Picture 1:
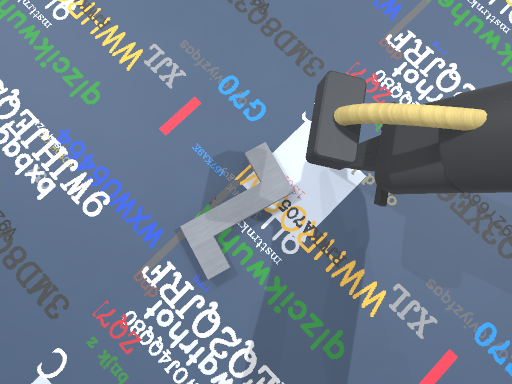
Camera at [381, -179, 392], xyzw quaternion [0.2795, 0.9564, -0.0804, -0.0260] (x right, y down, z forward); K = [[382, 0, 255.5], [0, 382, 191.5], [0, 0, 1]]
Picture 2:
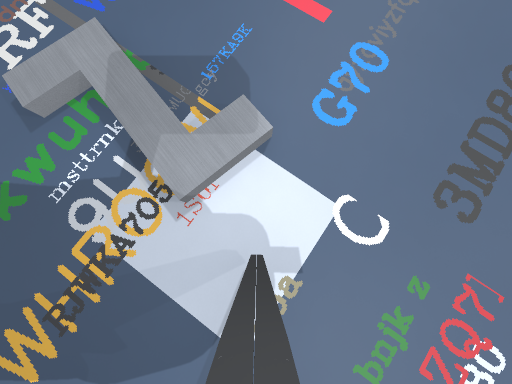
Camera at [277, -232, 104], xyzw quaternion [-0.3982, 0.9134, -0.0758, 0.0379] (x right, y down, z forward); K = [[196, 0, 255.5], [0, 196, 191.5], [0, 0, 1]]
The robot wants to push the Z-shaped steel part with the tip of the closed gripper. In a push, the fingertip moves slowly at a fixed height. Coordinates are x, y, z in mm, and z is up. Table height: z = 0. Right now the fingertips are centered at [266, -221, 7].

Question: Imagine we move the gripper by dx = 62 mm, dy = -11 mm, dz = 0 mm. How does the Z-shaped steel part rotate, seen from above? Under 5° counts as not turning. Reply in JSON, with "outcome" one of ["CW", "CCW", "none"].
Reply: {"outcome": "none"}
